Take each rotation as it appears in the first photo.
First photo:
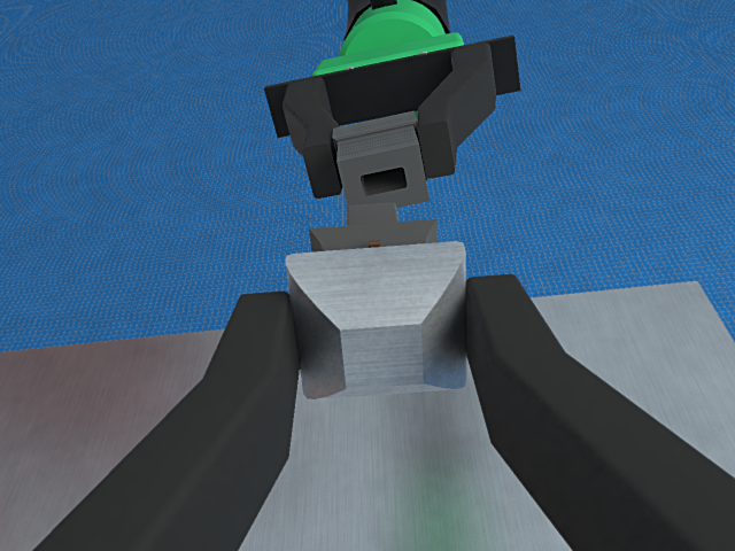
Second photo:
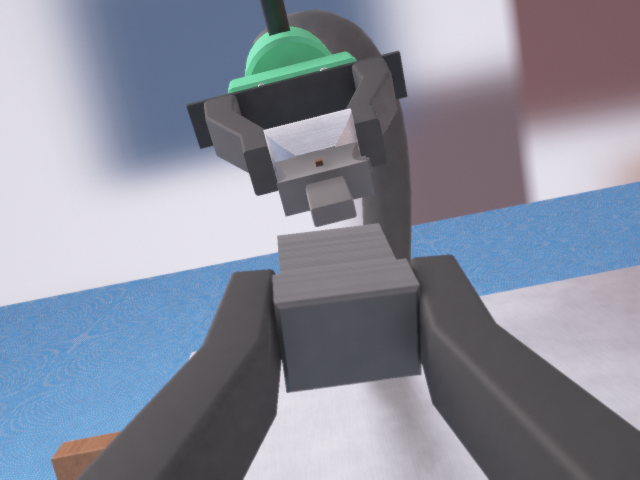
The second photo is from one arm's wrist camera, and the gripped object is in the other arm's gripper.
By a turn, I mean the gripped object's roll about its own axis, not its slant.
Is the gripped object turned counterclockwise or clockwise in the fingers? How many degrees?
0 degrees
